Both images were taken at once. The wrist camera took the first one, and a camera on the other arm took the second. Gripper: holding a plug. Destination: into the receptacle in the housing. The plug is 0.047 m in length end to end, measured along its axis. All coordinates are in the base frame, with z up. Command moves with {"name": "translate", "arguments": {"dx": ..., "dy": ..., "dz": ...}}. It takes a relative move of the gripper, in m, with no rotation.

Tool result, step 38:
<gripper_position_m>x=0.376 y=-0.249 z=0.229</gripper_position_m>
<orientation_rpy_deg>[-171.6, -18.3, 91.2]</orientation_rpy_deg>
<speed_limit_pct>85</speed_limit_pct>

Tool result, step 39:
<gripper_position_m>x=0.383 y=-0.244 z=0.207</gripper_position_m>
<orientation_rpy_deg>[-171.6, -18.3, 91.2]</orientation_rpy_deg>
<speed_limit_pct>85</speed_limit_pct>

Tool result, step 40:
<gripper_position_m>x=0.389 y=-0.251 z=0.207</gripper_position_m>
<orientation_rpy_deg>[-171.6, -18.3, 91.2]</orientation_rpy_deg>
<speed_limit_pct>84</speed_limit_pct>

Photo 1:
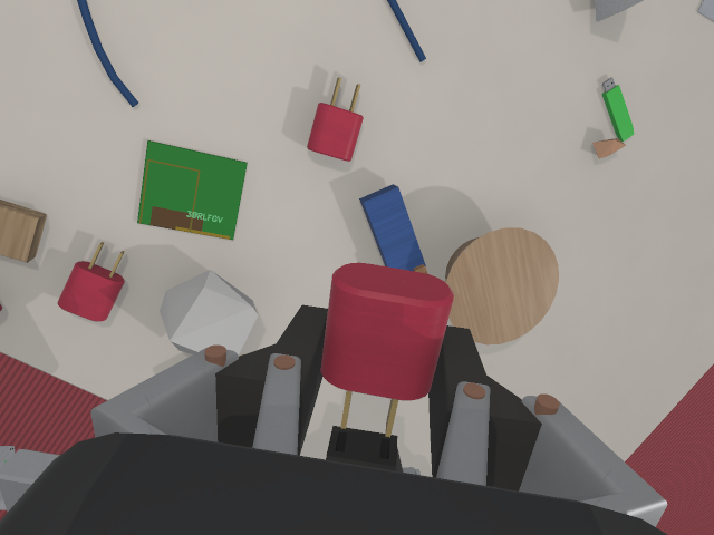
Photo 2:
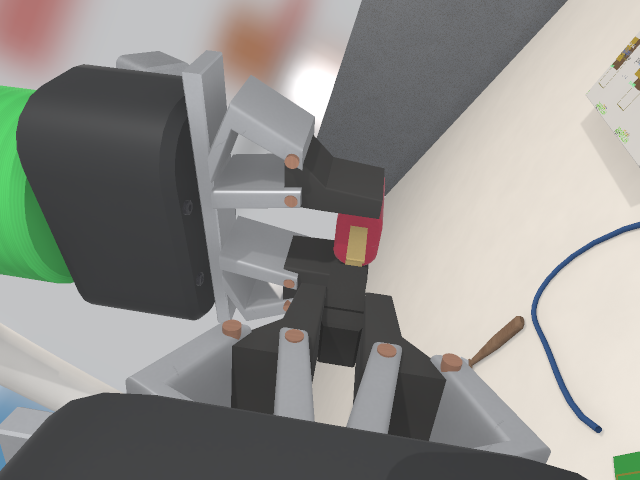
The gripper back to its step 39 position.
{"name": "translate", "arguments": {"dx": -0.006, "dy": 0.007, "dz": 0.000}}
